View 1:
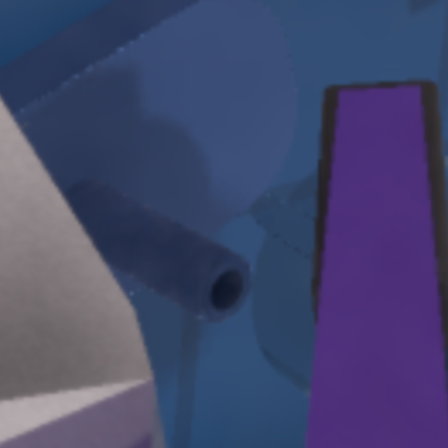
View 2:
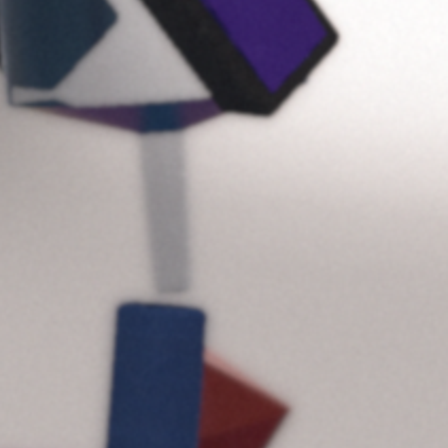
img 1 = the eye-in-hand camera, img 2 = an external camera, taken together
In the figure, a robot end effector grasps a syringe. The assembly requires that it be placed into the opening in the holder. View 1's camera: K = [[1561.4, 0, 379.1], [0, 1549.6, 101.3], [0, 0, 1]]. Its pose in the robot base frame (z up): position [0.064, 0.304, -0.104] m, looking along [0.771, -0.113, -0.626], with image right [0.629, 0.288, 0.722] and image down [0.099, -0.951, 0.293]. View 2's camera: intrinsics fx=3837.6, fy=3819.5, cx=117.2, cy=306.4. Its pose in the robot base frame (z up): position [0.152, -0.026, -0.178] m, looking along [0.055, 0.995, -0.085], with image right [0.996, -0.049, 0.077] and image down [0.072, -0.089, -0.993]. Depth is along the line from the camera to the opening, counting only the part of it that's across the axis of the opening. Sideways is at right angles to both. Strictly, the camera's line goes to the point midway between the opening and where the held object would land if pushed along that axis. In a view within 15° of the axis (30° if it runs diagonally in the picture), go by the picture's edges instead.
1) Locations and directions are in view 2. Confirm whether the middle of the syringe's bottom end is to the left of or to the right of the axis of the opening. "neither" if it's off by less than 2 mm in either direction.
neither
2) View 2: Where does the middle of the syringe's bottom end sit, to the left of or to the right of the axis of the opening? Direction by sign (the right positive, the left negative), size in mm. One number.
1
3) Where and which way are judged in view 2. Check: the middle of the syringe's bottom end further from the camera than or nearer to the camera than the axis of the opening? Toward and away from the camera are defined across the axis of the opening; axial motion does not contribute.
further
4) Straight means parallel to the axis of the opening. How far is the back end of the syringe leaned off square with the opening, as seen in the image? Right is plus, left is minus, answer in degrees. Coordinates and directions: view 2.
-9°
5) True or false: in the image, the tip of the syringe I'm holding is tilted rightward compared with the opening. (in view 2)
True
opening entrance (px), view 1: (226, 290)
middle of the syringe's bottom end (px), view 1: (264, 209)
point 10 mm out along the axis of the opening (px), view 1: (299, 330)
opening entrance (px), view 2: (162, 305)
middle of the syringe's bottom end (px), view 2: (172, 292)
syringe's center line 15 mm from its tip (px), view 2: (158, 102)
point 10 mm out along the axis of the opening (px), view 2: (172, 175)
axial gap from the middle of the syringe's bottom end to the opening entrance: 0 mm
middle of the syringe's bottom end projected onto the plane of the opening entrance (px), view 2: (172, 296)
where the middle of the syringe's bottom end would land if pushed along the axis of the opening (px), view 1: (261, 207)
